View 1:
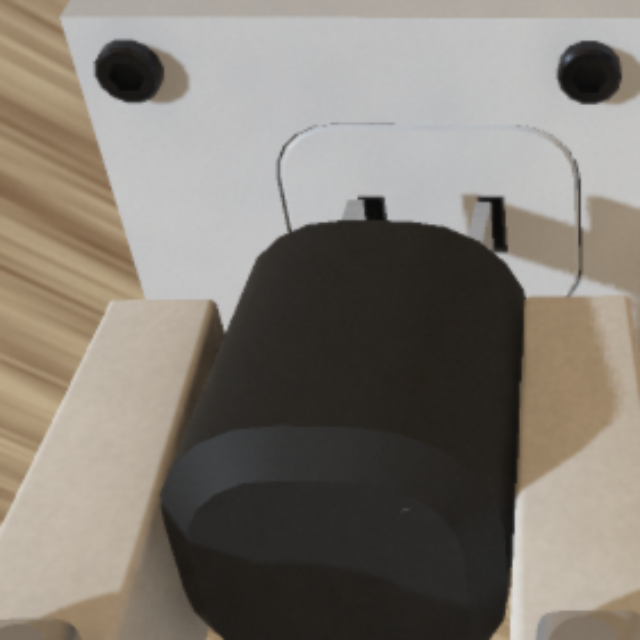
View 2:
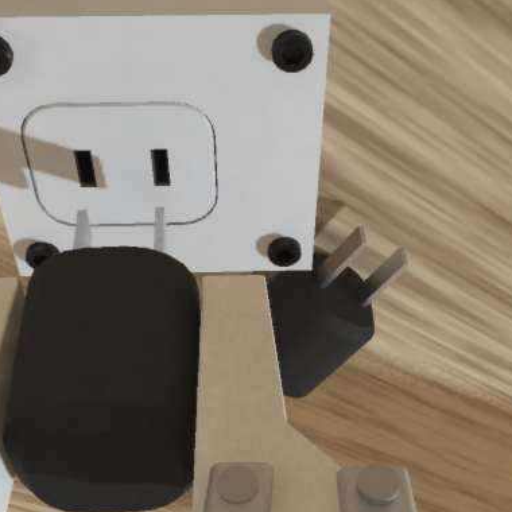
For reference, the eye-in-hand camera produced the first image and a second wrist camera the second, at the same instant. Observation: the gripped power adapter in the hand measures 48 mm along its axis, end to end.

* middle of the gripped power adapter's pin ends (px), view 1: (422, 225)
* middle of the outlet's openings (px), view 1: (433, 225)
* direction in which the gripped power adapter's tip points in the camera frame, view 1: [0.02, -0.63, 0.78]
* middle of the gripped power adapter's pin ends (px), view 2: (123, 220)
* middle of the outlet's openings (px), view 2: (123, 168)
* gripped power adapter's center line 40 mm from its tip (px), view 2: (109, 423)
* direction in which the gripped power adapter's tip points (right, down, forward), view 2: [-0.07, -0.76, 0.65]
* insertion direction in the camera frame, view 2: [-0.04, -0.72, 0.69]
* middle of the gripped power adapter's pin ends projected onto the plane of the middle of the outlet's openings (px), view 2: (126, 193)
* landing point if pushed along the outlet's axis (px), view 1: (429, 183)
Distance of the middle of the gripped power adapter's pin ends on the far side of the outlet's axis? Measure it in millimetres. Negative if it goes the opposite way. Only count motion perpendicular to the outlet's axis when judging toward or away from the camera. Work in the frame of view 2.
5.3
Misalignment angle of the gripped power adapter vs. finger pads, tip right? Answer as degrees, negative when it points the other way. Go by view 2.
-3
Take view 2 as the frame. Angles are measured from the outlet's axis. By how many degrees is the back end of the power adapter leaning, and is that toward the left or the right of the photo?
2°, toward the right.
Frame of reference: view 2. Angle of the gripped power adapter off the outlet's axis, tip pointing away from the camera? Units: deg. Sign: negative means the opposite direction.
-3
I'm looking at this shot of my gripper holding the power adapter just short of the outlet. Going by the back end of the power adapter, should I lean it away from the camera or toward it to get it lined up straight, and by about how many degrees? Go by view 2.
Toward the camera, 3°
